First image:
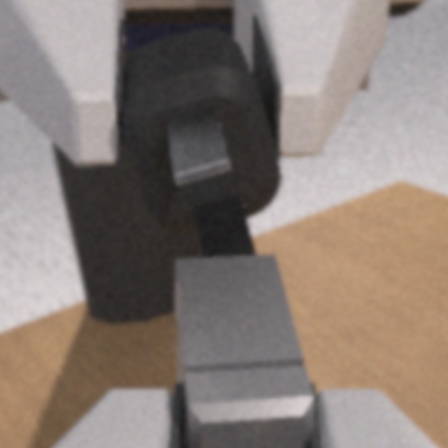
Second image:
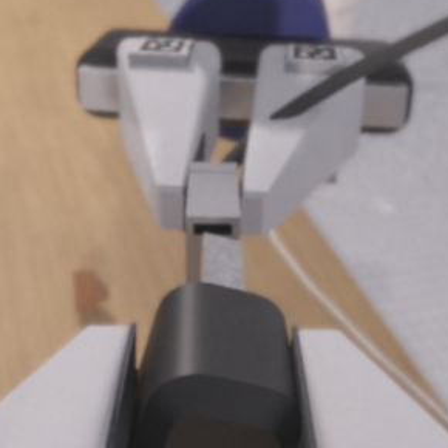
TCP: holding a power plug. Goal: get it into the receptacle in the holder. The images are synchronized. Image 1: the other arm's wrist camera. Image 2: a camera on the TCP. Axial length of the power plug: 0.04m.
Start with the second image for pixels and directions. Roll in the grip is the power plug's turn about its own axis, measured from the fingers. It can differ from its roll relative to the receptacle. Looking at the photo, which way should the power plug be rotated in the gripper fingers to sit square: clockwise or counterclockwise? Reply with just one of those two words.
counterclockwise

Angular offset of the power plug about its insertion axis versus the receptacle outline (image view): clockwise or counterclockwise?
clockwise

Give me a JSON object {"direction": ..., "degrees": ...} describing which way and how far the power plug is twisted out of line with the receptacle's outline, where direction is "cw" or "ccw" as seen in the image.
{"direction": "cw", "degrees": 15.1}

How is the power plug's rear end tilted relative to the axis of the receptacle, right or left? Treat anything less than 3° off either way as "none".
none

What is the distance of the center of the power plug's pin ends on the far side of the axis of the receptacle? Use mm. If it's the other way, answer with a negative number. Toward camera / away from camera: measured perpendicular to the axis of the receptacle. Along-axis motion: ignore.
-6.1

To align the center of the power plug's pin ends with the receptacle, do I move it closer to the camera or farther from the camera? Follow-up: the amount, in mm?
6.1 mm farther
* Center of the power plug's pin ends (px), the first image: (217, 221)
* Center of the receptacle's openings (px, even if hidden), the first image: (225, 335)
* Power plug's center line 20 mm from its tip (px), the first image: (203, 151)
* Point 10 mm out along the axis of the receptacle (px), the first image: (217, 284)
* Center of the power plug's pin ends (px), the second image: (210, 271)
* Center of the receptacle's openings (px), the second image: (212, 258)
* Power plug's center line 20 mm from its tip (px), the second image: (210, 355)
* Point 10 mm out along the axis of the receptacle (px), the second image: (211, 291)
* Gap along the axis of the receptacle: 13.1 mm
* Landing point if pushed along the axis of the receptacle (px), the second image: (211, 230)
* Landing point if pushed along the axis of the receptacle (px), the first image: (228, 282)

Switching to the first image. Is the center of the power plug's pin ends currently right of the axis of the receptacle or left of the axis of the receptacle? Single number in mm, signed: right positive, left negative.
1.2

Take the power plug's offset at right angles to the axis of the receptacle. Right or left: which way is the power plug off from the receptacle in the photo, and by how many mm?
Right, 1.2 mm
